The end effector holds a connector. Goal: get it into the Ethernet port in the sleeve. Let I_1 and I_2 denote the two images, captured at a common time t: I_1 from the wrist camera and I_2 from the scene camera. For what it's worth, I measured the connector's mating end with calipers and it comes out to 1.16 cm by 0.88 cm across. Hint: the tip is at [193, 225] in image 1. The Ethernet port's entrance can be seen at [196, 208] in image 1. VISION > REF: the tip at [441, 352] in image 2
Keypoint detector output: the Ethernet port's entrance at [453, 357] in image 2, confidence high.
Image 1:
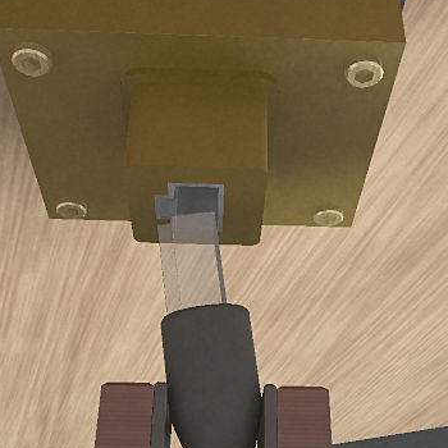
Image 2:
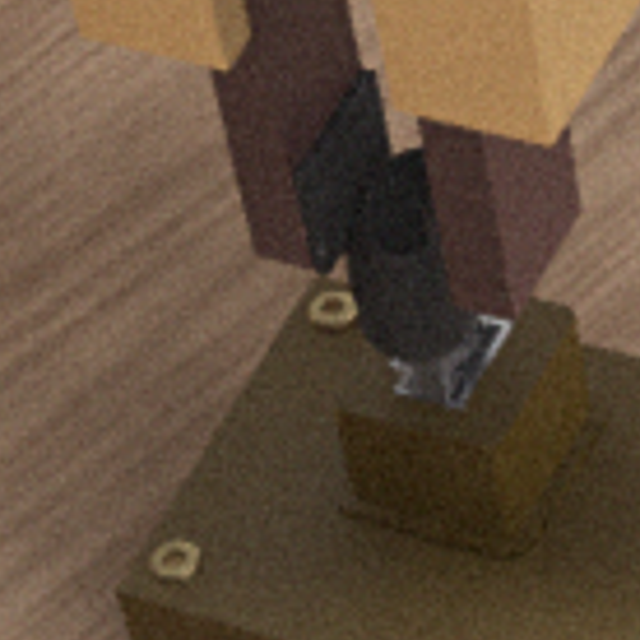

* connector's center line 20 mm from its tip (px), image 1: [208, 351]
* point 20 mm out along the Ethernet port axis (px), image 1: [190, 324]
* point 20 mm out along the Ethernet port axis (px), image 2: [429, 235]
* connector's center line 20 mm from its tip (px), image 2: [424, 269]
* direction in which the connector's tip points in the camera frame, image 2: [0.21, 0.30, 0.93]
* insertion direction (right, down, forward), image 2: [0.24, 0.54, 0.81]
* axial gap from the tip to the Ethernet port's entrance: 2 mm
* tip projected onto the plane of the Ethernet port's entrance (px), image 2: [443, 365]
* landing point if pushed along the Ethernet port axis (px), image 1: [193, 213]
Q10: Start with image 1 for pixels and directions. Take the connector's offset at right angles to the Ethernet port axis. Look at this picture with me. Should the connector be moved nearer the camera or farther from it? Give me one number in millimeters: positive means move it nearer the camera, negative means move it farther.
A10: +1 mm
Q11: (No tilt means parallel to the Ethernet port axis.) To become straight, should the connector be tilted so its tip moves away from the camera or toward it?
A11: It should be tilted so its tip moves away from the camera.
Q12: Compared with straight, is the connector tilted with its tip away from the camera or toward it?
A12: It's tilted with its tip toward the camera.
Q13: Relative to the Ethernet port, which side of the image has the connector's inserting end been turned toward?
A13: Left
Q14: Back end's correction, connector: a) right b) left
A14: b
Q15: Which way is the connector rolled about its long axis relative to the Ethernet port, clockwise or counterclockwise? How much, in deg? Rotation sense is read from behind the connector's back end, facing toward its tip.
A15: 0°
